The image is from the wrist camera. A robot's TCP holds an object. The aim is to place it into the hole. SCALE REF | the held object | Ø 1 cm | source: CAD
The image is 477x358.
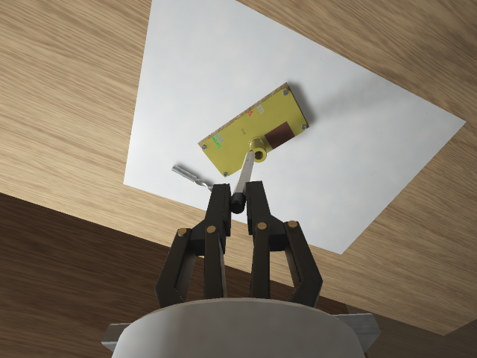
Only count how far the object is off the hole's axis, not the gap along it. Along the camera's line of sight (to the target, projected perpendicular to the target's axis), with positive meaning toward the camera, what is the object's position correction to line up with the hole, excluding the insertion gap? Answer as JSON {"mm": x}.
{"mm": -10.8}

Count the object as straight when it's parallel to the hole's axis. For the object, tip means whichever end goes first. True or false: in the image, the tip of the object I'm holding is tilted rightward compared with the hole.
True

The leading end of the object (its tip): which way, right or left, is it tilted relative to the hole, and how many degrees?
Right, 7°

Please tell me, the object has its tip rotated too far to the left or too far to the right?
Too far to the right.

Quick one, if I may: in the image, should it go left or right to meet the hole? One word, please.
right

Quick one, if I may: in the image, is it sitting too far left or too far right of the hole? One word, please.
left

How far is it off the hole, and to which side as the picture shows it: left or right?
6.6 mm to the left

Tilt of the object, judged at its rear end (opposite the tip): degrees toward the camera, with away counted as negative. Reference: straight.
5°

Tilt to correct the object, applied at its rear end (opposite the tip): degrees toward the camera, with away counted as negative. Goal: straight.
-5°

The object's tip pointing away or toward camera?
away
